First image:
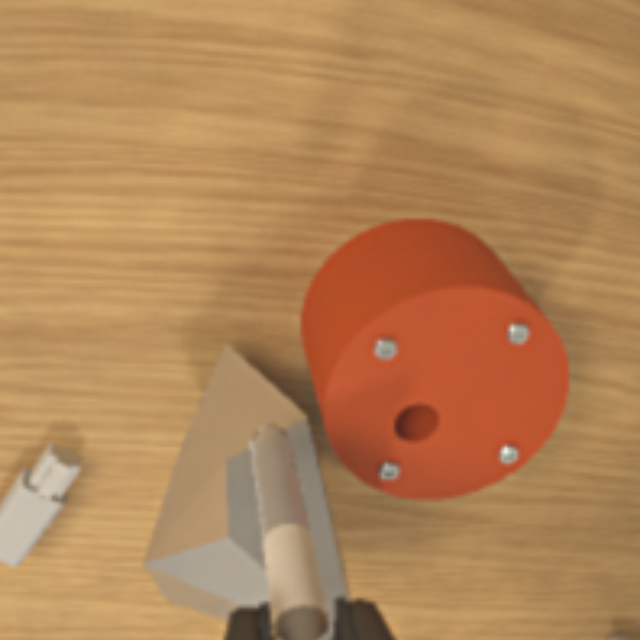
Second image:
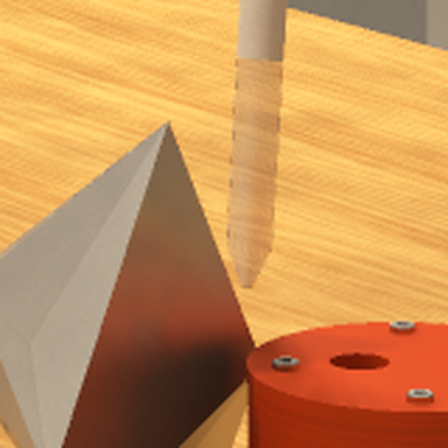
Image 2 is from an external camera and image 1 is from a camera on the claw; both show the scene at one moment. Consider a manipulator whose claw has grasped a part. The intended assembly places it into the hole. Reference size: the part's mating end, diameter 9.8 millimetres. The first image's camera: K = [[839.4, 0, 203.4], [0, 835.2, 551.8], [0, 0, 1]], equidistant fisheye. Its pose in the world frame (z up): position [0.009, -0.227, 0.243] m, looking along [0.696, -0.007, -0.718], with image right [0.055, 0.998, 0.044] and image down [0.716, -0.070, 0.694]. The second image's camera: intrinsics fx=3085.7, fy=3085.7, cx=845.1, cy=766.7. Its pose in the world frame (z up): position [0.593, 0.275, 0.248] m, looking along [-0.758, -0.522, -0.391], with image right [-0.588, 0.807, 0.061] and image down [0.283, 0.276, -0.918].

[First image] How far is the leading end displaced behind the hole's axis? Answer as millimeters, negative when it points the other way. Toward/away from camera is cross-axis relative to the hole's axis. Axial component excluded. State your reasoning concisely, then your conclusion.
The first image: leading end at [268, 426], hole at [416, 423]
The second image: leading end at [246, 286], hole at [359, 361]
Let g be the gap along the axis, d the offset away from the first image's camera, and s the offset to the right in the first image
s ≈ -36.9 mm
In the first image it looks -13.2 mm out along the axis: 0.62 g + 0.77 d + 0.1 s = -13.2
In the second image it looks 15.9 mm out along the axis: 0.96 g - 0.24 d - 0.13 s = 15.9
Solving: g = 7.1 mm, d = -18.0 mm
Answer: -18.0

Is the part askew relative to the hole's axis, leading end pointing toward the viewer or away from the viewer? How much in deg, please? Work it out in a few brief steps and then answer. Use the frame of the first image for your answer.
If it were straight, the part would be seen about 36° from end-on
It's seen about 29° from end-on
Its rear end leans 36 - 29 = 7° toward the viewer, so its leading end points away from the viewer
Answer: Away, 7°
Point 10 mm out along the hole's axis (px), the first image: [425, 445]
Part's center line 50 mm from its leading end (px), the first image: [288, 547]
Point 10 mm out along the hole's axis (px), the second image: [359, 315]
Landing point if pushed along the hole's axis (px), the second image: [247, 317]
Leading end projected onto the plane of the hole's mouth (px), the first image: [265, 410]
